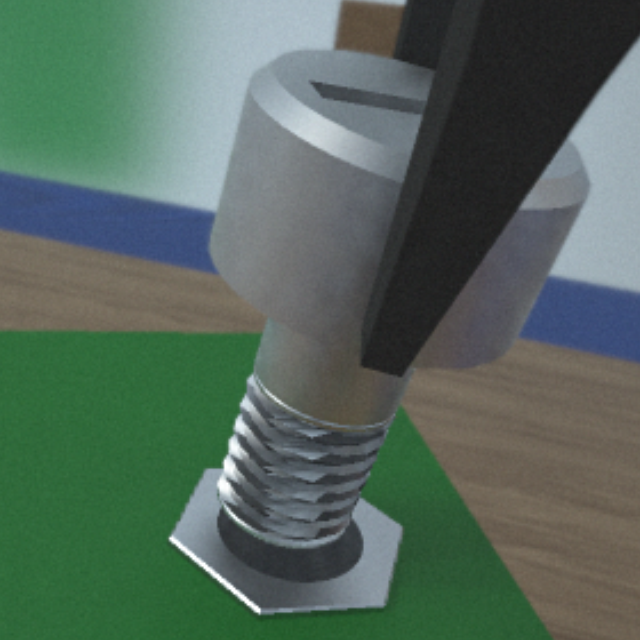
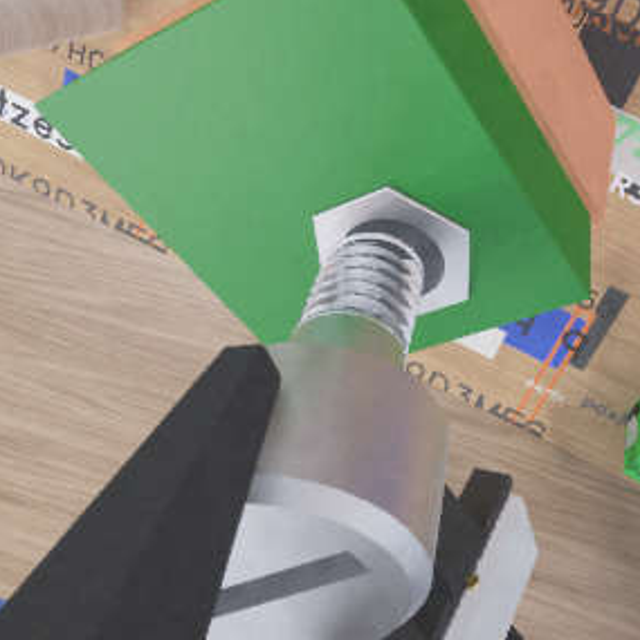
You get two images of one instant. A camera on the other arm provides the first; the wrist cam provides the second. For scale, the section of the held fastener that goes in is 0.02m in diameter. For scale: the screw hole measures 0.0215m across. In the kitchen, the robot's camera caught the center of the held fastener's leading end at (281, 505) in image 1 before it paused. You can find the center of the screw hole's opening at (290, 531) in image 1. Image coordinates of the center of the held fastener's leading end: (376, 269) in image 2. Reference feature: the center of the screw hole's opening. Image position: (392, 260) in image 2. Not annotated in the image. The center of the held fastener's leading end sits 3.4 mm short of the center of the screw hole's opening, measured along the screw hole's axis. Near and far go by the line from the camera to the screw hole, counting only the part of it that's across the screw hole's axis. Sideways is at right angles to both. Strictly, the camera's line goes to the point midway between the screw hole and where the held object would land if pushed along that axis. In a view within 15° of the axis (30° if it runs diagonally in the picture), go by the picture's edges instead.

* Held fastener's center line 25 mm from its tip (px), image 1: (337, 353)
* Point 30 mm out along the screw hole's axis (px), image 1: (340, 346)
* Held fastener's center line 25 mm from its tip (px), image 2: (340, 376)
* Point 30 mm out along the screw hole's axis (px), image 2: (338, 390)
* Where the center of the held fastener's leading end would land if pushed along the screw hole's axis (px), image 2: (381, 257)
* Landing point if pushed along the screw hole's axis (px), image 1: (276, 524)
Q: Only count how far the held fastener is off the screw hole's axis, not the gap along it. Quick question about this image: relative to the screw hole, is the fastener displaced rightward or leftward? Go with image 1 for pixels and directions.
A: It's displaced leftward.
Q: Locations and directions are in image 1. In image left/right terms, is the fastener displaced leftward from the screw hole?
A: Yes
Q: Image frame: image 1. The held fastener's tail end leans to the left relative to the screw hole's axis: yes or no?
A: No
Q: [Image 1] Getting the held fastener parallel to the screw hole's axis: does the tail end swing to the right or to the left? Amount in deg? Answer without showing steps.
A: 5 degrees left
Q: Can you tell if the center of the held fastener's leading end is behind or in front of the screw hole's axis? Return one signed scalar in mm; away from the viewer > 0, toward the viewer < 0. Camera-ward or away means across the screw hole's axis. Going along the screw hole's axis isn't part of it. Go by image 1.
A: +1
